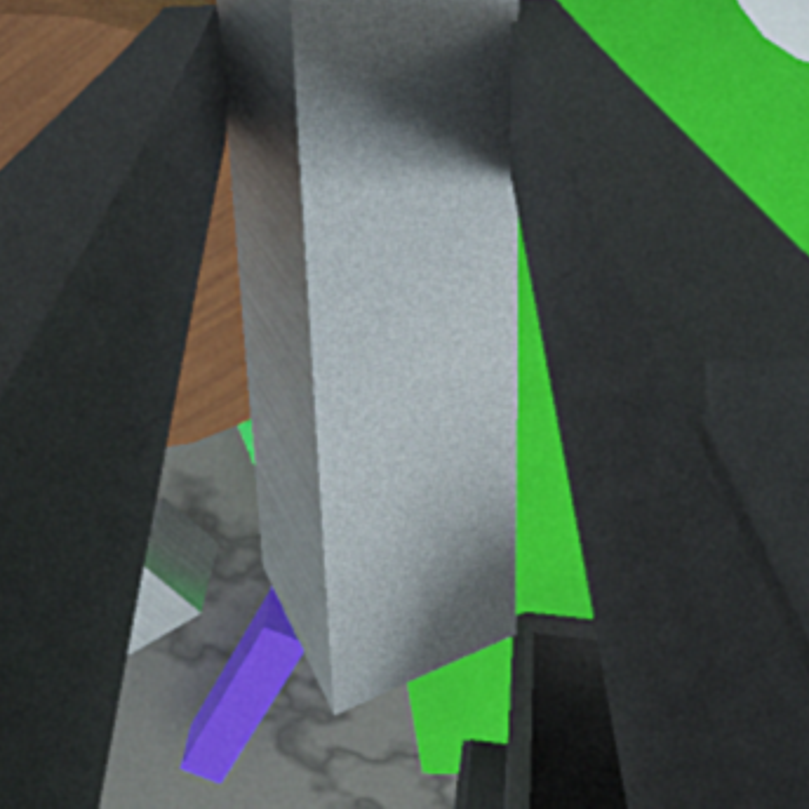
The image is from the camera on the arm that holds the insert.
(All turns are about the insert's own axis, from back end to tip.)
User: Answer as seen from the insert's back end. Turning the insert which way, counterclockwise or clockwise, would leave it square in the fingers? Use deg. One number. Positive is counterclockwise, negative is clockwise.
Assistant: -25
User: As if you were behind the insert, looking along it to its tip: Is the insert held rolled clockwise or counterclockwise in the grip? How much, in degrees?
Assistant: 25° counterclockwise
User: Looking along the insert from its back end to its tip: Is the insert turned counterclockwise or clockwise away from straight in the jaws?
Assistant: counterclockwise
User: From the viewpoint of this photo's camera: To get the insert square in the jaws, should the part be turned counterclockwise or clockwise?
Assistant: clockwise
